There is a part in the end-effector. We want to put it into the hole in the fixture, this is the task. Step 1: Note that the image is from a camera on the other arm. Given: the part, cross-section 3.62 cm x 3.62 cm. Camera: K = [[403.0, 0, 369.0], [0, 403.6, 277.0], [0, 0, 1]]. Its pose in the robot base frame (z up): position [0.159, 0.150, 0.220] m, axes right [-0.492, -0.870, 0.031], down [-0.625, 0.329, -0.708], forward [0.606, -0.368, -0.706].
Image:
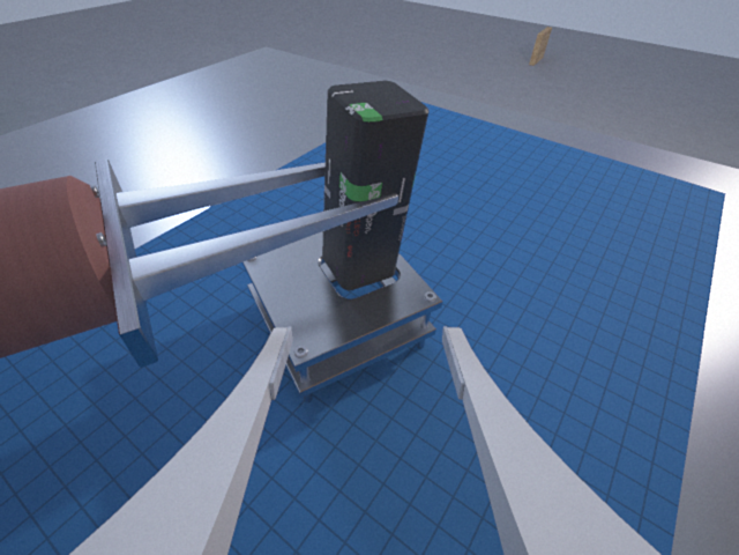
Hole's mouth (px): x=358, y=267
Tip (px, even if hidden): x=357, y=265
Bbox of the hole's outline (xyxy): [315, 239, 404, 300]
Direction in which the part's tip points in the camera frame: [-0.11, 0.70, 0.71]
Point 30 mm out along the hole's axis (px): x=359, y=229
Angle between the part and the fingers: 93 degrees
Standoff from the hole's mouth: 1.8 mm
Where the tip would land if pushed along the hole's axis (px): x=357, y=267
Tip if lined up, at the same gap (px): x=358, y=265
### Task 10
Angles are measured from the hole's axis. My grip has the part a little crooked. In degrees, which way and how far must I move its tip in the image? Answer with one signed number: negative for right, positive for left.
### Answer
-4°
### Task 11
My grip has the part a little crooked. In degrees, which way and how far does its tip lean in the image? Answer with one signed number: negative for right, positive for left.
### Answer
4°
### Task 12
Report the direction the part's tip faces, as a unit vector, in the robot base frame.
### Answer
[0.04, 0.06, -1.00]
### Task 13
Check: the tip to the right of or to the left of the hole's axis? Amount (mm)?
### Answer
0.6 mm left
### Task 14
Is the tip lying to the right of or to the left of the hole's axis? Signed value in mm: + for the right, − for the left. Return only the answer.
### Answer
-0.6
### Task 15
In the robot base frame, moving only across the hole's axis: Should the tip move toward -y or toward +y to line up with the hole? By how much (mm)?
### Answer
0.5 mm -y
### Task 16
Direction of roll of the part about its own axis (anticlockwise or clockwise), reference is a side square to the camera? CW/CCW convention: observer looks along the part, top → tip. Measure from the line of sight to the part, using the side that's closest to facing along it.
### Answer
Anticlockwise
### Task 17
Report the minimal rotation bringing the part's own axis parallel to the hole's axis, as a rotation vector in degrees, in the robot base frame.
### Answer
[-4, 3, 0]
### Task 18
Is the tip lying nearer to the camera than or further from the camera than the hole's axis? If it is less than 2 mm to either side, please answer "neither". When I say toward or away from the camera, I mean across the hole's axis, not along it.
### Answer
neither
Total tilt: 4 degrees
